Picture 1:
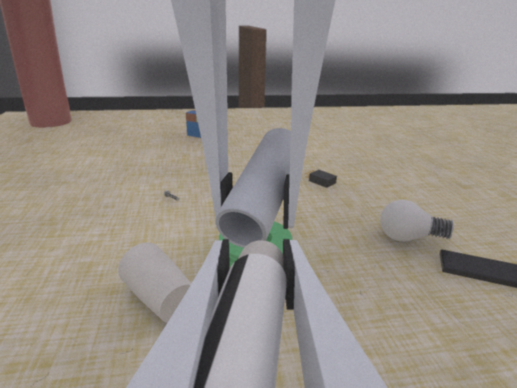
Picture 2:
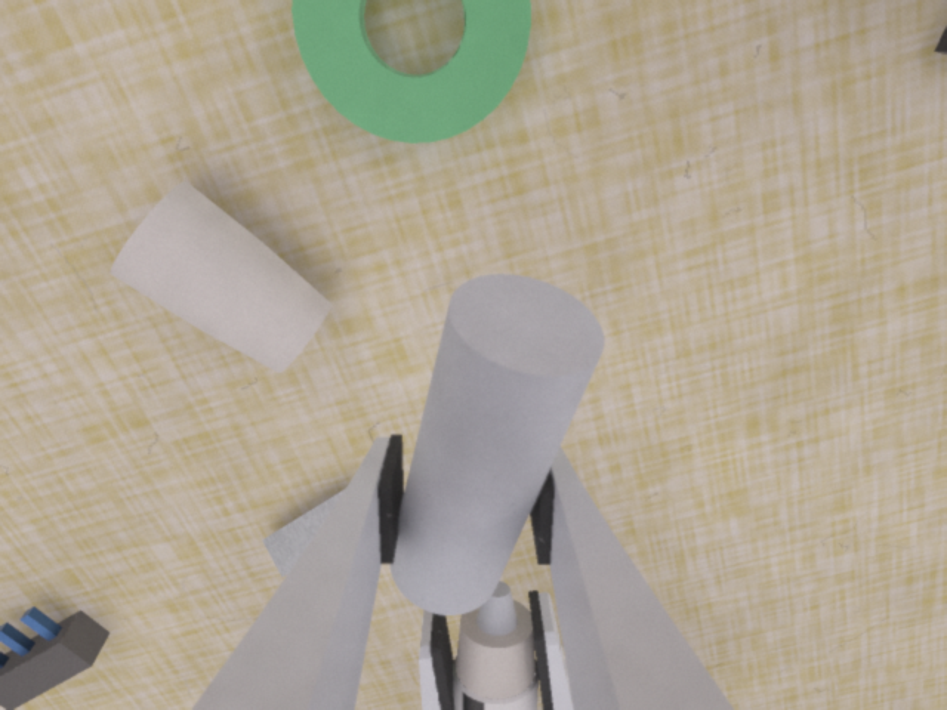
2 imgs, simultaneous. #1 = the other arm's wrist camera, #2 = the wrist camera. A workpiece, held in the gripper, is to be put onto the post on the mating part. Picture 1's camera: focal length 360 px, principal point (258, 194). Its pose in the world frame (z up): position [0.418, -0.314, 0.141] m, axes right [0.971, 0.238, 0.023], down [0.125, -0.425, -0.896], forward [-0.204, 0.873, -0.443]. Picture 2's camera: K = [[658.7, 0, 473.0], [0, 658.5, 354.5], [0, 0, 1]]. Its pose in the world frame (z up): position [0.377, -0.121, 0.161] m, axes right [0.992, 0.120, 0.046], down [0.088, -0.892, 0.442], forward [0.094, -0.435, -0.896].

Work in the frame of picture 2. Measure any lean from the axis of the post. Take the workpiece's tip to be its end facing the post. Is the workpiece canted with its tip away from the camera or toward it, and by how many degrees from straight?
Tip away from the camera, 21.8°

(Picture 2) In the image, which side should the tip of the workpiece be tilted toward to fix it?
Right

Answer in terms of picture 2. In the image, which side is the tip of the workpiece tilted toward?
Left
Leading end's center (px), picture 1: (240, 229)
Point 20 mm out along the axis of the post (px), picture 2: (500, 496)
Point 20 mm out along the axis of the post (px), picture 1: (270, 226)
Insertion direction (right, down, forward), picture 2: [-0.01, 0.95, 0.32]
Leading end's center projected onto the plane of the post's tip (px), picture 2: (445, 600)
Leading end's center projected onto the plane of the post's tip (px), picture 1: (236, 239)
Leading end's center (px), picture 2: (444, 562)

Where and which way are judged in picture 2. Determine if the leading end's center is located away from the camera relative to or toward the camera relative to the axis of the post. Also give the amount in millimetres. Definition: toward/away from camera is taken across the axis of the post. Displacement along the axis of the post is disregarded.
3 mm toward

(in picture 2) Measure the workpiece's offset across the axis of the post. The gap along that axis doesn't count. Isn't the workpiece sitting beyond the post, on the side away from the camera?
No
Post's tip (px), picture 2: (497, 589)
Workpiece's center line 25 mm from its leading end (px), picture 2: (474, 476)
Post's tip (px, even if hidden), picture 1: (264, 249)
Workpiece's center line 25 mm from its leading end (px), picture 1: (261, 187)

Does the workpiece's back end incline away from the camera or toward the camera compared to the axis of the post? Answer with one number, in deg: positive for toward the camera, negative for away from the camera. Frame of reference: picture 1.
24.2

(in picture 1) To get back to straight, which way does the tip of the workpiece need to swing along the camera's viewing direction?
Toward the camera
